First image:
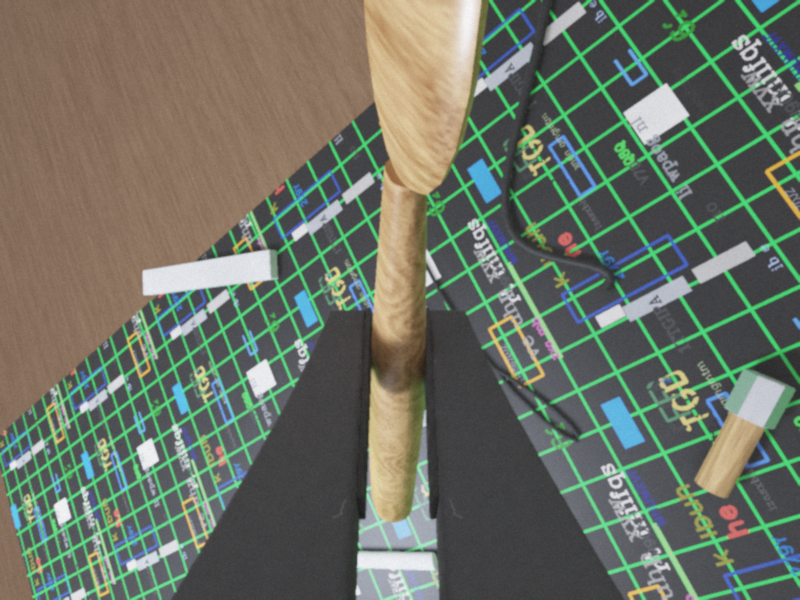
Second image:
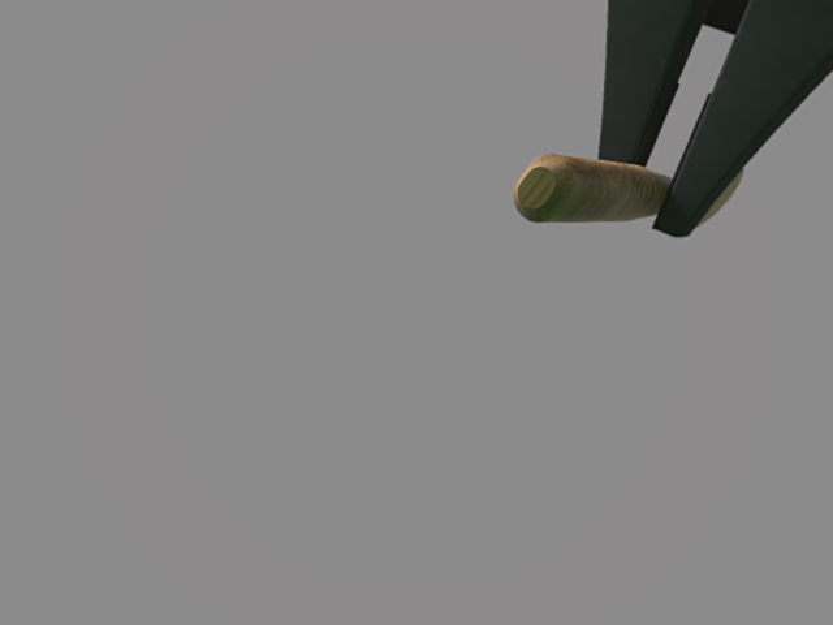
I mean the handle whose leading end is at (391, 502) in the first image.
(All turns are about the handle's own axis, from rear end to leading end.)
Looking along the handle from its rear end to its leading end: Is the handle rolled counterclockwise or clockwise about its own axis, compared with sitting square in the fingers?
counterclockwise
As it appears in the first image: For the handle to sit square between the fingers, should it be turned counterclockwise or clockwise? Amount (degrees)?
18° clockwise
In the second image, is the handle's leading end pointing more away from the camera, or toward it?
toward
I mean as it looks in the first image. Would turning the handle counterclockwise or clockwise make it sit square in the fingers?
clockwise
